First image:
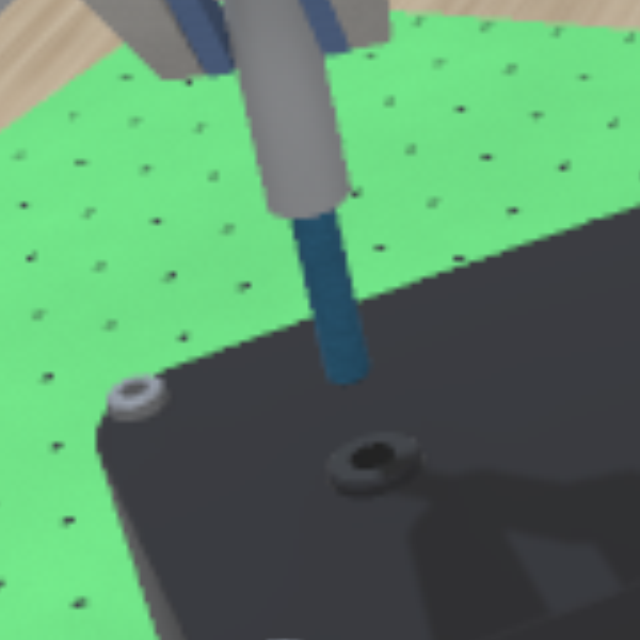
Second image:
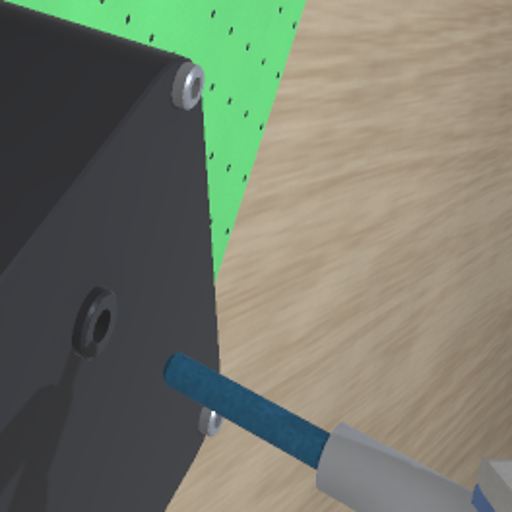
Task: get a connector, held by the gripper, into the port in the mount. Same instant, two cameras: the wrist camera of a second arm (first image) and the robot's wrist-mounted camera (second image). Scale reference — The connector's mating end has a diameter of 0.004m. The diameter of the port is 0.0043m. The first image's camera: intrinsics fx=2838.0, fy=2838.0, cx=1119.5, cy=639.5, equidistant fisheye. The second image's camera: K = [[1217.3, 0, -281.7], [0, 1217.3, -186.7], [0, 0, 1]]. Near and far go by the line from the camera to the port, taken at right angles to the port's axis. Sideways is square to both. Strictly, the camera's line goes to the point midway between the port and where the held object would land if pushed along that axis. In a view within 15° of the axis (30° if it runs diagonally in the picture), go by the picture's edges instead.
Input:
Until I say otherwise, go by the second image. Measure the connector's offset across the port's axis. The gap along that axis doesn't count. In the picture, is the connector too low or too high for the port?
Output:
It's too low in the picture.

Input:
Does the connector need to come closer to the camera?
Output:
No.

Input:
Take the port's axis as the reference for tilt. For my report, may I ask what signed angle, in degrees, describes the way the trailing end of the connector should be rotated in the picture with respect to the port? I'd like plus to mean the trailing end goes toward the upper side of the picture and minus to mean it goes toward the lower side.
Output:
+3°
